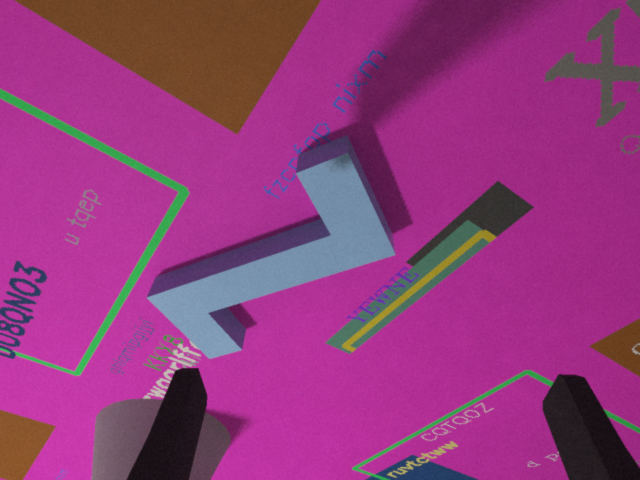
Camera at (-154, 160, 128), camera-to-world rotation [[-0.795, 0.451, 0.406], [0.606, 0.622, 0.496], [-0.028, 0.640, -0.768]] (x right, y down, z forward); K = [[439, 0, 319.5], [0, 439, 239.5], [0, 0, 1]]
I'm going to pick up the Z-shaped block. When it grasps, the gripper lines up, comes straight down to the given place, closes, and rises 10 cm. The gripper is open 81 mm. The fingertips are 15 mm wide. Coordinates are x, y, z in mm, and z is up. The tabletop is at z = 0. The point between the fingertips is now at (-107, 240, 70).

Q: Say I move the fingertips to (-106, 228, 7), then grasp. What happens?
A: It's held firmly, and lifts cleanly.

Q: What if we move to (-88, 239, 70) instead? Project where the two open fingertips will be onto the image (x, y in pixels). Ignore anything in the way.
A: (150, 404) and (472, 410)

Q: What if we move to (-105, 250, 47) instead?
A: (241, 328) and (525, 332)
